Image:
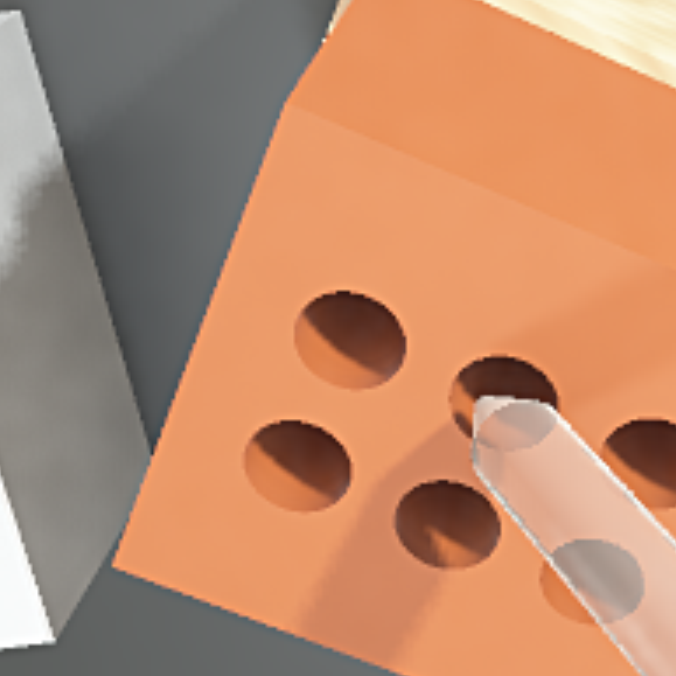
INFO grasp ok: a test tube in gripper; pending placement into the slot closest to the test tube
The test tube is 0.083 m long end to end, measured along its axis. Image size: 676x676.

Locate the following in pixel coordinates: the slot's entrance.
(504, 404)
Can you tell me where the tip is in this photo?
(485, 407)
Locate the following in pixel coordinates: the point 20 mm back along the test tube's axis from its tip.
(572, 507)
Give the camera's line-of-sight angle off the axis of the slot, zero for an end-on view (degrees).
31
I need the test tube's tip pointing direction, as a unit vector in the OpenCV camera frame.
[-0.51, -0.42, 0.75]
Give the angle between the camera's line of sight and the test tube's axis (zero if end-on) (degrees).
34
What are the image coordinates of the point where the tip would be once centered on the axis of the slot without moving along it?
(503, 407)
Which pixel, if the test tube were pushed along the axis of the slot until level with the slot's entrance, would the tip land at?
(486, 403)
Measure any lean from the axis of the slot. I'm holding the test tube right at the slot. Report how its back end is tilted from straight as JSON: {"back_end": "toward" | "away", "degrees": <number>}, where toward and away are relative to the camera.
{"back_end": "toward", "degrees": 12}
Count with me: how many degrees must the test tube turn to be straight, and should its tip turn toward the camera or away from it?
12 degrees, toward the camera.
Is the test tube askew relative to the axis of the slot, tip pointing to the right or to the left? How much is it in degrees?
28 degrees left
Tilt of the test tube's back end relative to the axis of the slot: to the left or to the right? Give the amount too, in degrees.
28 degrees right
